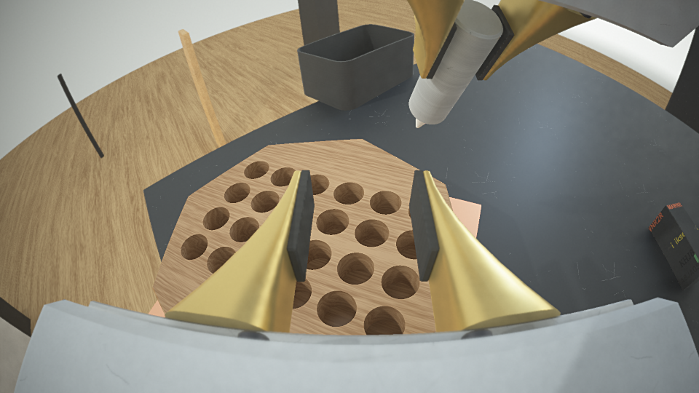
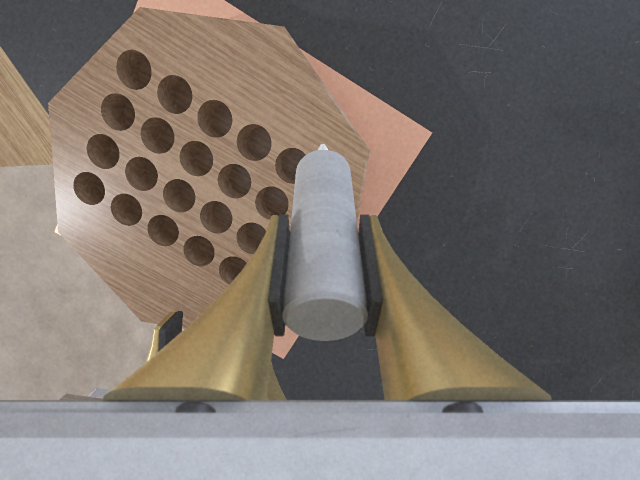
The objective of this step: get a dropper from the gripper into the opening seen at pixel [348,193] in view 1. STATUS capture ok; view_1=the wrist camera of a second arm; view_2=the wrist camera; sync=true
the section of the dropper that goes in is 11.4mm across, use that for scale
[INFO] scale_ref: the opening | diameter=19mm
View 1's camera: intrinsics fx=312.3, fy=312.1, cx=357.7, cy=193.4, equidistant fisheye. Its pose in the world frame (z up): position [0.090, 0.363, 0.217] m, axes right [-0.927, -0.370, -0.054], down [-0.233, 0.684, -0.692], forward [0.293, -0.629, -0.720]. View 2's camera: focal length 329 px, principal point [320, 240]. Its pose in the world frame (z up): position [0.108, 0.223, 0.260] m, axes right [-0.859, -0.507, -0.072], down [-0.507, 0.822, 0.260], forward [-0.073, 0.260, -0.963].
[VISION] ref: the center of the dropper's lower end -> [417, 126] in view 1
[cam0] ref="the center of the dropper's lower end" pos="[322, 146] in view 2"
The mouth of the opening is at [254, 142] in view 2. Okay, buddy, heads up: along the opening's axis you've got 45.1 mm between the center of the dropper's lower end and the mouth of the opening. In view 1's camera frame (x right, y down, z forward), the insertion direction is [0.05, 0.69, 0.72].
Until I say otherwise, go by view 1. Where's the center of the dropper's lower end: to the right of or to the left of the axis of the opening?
right

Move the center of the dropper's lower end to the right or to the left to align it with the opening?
left

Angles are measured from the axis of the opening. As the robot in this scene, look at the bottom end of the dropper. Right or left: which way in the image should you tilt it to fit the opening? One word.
right

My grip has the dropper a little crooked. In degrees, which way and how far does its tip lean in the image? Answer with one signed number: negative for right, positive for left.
9°

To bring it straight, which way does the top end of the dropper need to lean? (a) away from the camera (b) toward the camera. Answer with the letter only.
a

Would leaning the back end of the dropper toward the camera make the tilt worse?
Yes

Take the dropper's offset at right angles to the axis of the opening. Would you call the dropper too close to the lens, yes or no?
No

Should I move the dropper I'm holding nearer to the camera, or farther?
I should move it nearer.

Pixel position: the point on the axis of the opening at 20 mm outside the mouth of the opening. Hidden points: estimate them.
[346, 168]

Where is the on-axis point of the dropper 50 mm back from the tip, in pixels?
[449, 68]

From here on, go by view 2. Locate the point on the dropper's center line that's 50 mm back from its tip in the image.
[323, 231]

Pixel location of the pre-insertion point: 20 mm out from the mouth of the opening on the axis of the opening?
[242, 141]

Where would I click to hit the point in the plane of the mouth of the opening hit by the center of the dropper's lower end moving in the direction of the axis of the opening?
[328, 147]

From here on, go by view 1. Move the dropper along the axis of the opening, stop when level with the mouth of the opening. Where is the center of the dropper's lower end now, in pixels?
[412, 186]
